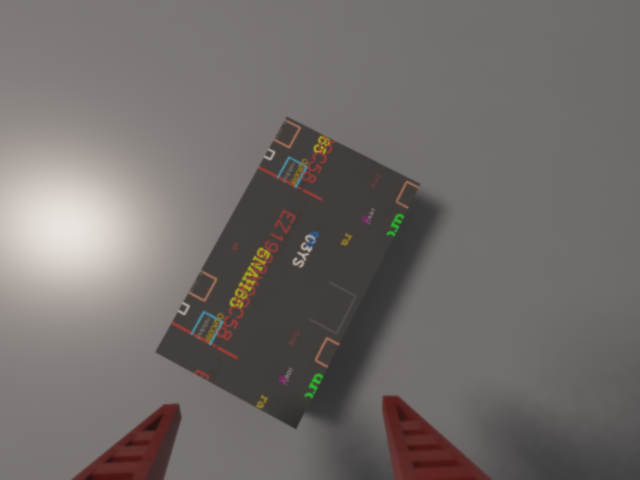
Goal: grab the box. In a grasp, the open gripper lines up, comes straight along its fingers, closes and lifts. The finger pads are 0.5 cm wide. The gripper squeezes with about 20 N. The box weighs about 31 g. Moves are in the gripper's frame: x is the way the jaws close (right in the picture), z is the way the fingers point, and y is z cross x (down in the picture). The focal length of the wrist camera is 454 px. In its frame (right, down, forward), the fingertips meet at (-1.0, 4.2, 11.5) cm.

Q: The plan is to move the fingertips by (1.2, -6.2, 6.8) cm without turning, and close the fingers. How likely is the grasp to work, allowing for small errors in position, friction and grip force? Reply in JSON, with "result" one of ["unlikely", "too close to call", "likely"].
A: {"result": "unlikely"}

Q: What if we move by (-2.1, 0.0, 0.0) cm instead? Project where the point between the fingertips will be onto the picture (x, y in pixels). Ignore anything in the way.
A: (196, 410)

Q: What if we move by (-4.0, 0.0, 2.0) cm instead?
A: (150, 362)

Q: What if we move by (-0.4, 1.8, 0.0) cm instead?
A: (271, 459)

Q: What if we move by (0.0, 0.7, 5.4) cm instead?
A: (290, 316)
